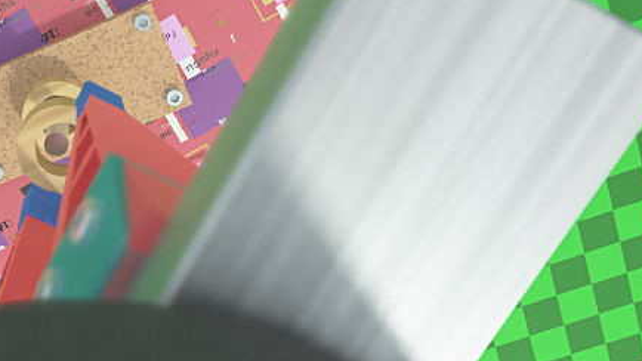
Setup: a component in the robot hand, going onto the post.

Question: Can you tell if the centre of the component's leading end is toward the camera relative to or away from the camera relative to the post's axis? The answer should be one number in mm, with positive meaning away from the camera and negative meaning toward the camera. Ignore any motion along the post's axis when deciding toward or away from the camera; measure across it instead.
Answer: -3.5

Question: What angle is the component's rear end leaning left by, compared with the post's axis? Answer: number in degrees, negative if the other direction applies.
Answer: 0

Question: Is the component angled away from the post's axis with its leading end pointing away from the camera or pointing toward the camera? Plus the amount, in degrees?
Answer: 0 degrees
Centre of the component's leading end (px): (63, 139)
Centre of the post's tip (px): (56, 144)
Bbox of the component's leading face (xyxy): [19, 96, 106, 180]
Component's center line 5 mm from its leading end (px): (63, 145)
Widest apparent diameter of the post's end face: 25 px
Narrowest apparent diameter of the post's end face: 23 px
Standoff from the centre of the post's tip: 4.2 mm
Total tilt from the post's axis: 0 degrees
